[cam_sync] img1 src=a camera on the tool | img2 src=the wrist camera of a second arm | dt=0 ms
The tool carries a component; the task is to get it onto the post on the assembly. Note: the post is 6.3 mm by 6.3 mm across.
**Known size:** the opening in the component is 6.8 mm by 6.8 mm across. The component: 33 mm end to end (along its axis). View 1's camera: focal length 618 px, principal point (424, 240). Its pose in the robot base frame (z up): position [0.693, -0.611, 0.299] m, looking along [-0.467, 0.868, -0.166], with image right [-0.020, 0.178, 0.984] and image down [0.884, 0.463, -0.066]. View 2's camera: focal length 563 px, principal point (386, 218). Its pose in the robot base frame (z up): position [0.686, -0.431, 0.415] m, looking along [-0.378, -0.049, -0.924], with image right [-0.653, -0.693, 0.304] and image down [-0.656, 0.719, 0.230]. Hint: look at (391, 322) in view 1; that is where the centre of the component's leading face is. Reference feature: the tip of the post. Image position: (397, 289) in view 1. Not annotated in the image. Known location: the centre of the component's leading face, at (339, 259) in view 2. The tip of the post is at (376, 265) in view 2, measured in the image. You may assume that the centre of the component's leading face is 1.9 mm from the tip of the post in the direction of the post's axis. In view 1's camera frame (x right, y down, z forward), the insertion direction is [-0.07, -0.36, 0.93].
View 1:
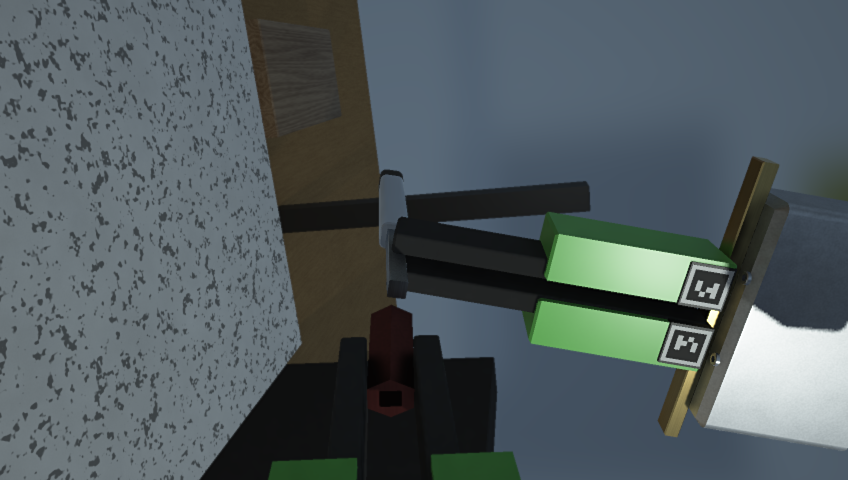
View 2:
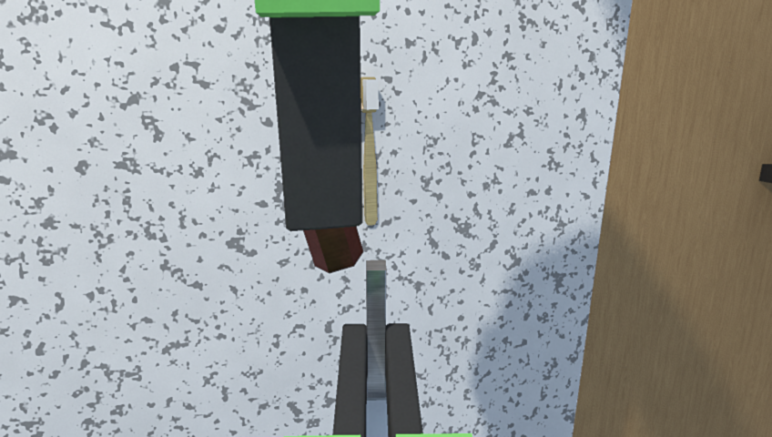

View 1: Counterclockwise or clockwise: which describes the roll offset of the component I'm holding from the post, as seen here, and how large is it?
Counterclockwise, 9°.
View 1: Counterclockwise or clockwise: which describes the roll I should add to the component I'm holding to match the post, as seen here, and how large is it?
Clockwise, 9°.
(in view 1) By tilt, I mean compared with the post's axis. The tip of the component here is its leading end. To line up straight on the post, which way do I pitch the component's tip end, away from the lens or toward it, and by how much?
Away from the lens, 13°
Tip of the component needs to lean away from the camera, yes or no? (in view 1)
Yes
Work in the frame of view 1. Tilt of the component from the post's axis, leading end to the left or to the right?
right
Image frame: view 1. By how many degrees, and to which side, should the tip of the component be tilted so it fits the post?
2° to the left
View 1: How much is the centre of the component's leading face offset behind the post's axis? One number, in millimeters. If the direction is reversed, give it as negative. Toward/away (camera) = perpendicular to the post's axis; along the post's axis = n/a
11.0
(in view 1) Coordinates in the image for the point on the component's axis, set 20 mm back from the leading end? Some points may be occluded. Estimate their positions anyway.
(391, 365)
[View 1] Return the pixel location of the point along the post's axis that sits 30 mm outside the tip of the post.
(400, 335)
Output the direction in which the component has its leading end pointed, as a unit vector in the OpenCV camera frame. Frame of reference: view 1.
[-0.03, -0.56, 0.83]
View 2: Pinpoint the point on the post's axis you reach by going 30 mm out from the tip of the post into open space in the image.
(375, 175)
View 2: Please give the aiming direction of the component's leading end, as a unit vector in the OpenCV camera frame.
[0.22, 0.87, 0.43]
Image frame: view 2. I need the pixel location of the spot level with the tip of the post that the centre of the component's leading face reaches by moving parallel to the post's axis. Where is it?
(339, 265)
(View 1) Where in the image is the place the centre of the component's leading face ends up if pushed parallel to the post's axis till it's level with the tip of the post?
(391, 319)
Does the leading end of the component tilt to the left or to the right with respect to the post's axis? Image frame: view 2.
right
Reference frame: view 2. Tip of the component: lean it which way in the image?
Left
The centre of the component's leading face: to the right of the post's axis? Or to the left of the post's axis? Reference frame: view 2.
left
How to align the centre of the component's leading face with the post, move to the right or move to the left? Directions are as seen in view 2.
right
